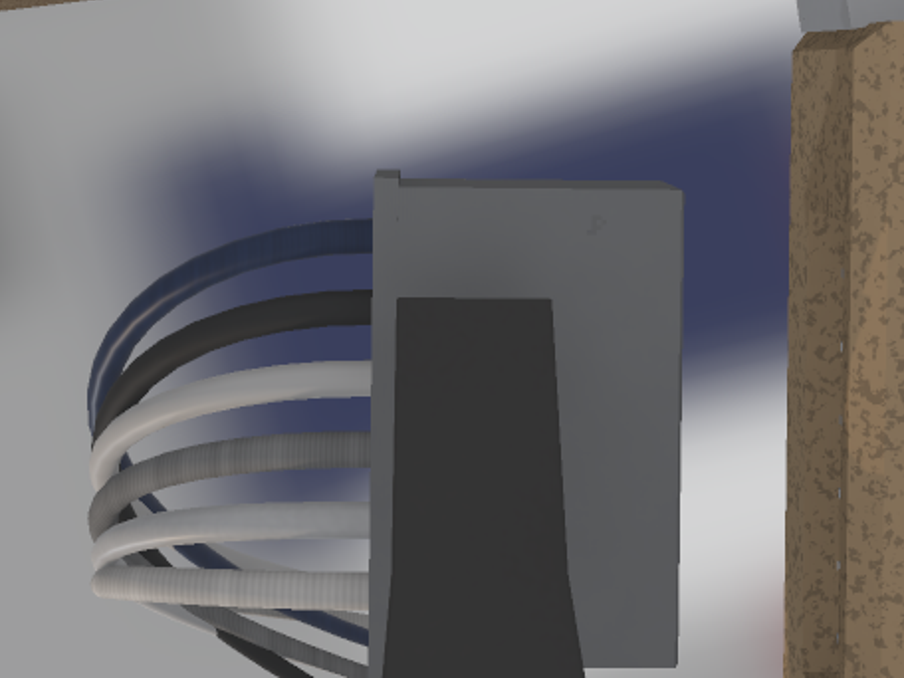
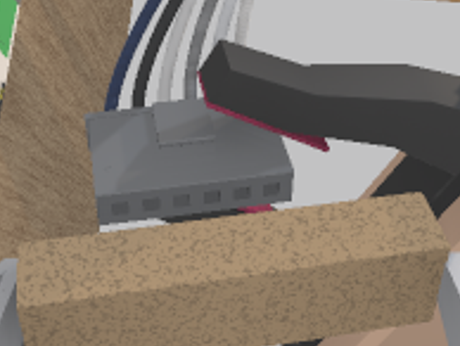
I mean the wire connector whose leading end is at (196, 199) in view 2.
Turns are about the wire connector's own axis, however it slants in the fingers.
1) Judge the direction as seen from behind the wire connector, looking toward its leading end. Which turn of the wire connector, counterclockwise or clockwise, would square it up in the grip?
counterclockwise

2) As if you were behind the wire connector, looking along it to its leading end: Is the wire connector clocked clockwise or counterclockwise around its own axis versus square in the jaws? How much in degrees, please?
31° clockwise

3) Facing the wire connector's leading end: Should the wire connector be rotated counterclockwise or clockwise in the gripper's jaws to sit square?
clockwise

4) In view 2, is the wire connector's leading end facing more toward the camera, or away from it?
toward
